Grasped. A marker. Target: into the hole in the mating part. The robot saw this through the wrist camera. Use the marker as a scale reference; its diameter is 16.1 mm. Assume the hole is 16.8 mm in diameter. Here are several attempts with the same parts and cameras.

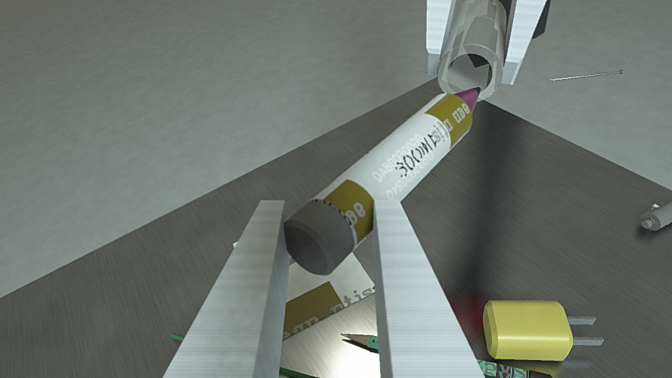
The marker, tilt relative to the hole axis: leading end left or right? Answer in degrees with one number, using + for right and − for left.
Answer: 19.6

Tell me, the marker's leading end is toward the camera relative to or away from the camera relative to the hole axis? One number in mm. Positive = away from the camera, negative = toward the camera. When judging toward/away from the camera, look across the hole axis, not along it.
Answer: 2.2
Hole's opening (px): (468, 75)

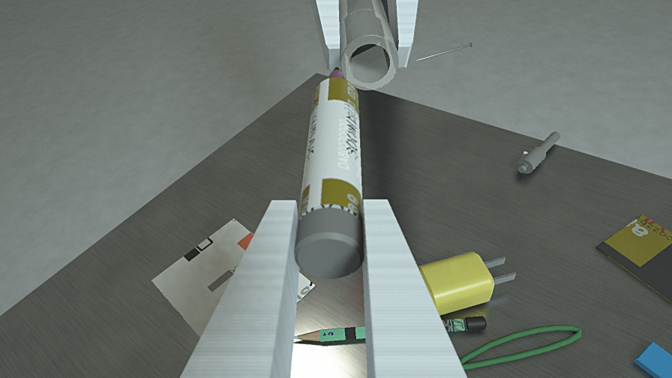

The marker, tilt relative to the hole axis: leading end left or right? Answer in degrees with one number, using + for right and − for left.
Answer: 2.1
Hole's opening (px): (369, 64)

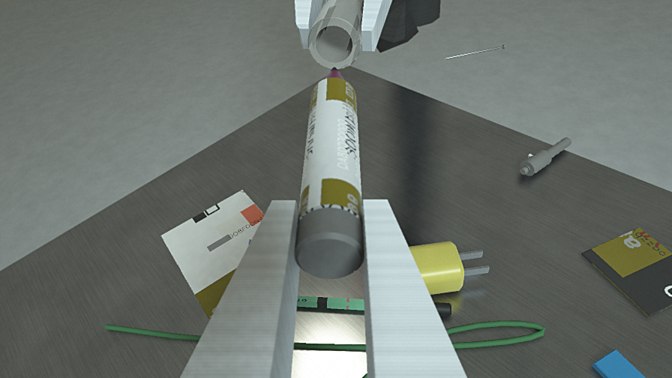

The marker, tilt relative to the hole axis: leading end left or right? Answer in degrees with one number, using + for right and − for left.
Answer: -7.3

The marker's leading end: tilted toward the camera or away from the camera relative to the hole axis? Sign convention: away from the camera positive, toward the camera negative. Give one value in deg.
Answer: 2.5

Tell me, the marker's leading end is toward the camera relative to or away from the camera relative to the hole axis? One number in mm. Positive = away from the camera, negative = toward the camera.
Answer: -1.7
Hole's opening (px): (333, 44)
